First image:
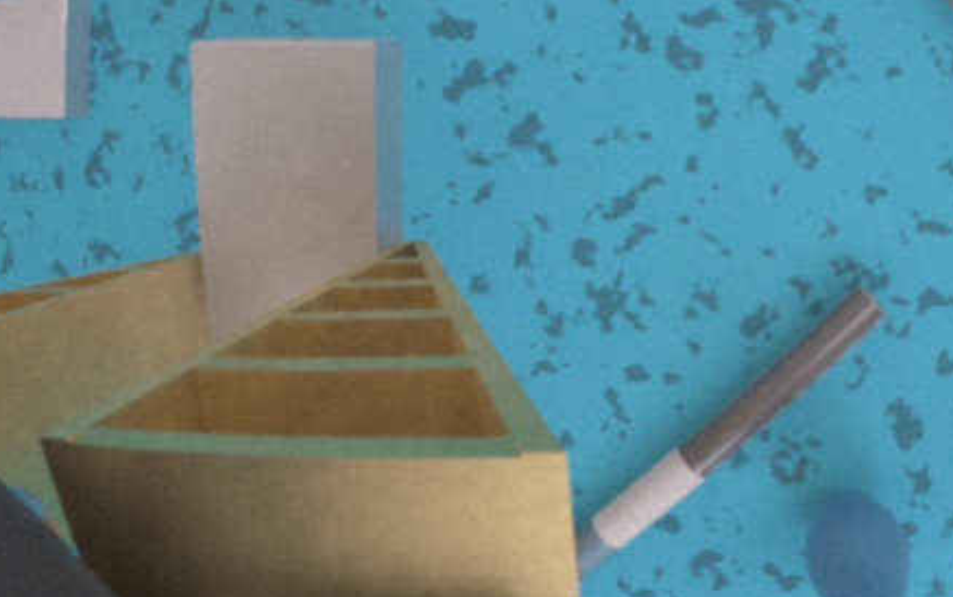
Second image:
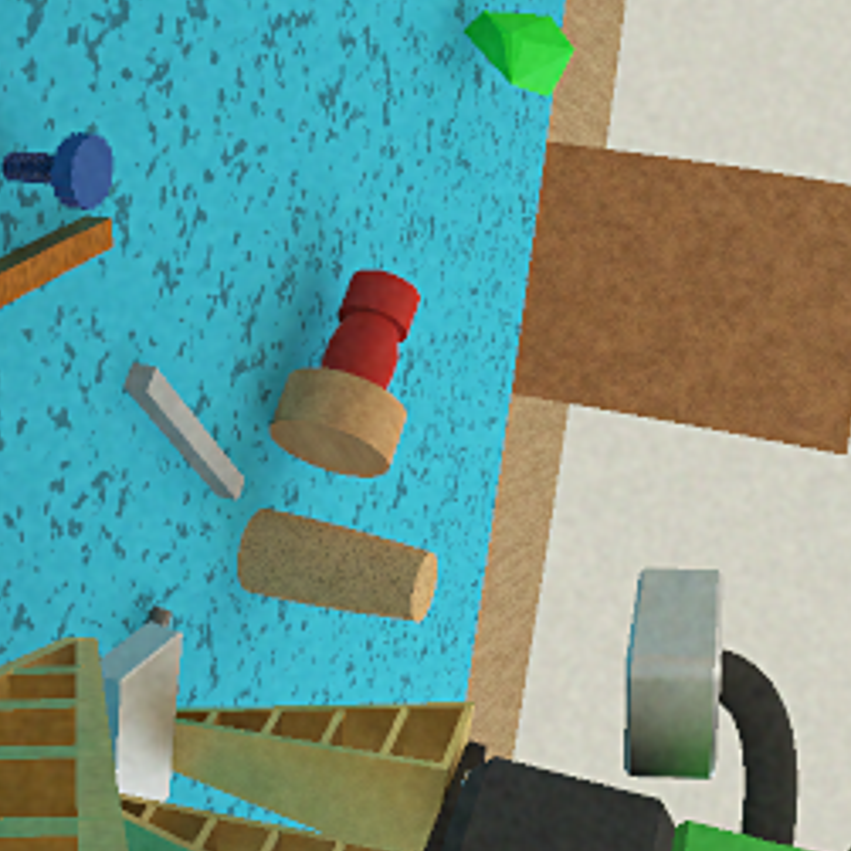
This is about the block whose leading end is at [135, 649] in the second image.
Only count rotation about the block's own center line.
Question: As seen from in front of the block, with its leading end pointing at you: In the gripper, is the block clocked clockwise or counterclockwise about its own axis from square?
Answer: clockwise
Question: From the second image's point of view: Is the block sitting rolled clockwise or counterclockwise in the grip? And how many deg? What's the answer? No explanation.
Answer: clockwise, 7 degrees
